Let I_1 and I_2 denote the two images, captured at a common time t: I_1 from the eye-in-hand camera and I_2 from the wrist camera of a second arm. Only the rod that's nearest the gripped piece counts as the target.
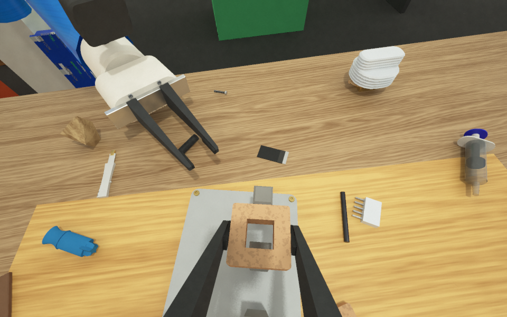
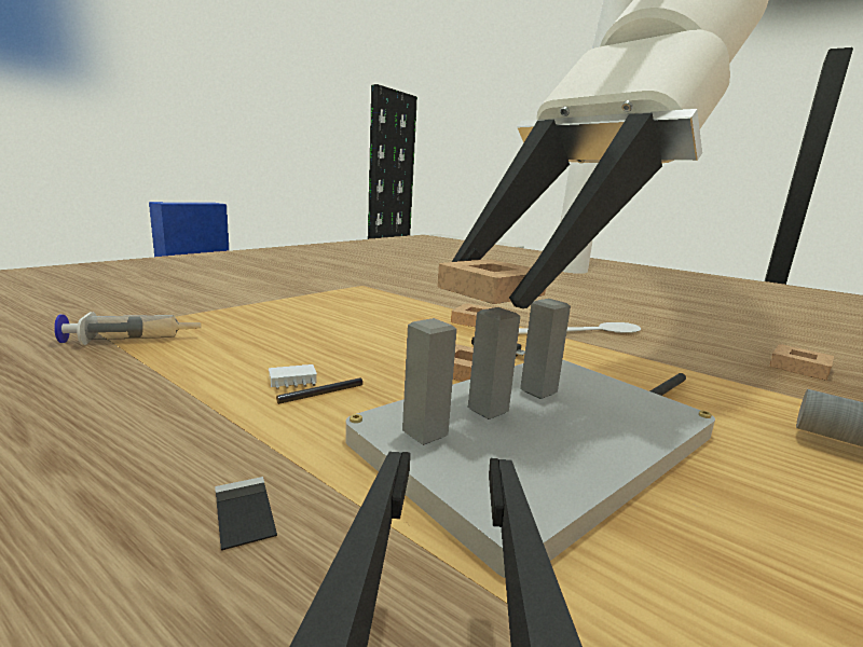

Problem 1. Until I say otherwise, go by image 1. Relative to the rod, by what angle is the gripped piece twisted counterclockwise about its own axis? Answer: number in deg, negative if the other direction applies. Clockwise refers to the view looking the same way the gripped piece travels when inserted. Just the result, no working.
0

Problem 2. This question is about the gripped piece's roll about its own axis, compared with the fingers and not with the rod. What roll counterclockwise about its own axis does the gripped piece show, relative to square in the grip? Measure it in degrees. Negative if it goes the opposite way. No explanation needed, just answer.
0

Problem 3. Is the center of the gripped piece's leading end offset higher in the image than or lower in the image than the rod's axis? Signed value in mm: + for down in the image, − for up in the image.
-8.1

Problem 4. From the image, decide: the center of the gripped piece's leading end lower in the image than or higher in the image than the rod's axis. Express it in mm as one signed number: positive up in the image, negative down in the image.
8.1

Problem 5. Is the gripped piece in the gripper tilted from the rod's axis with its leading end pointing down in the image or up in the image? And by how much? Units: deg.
0°

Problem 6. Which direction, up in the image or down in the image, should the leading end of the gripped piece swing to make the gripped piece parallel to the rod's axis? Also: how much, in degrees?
0°
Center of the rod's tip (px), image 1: (259, 253)
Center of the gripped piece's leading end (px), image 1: (259, 237)
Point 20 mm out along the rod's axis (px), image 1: (260, 248)
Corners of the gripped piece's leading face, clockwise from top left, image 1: (234, 208), (287, 211), (288, 271), (228, 266)
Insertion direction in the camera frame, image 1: [0.02, 0.51, 0.86]
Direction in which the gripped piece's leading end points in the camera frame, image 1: [0.02, 0.51, 0.86]
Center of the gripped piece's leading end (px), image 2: (490, 291)
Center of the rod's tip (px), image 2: (498, 311)
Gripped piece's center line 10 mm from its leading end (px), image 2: (493, 269)
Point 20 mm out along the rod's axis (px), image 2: (503, 269)
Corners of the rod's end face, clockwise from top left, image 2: (481, 309), (497, 307), (516, 312), (499, 315)
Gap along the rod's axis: 10.7 mm
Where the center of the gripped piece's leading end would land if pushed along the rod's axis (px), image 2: (488, 313)
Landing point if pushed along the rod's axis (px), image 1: (259, 240)
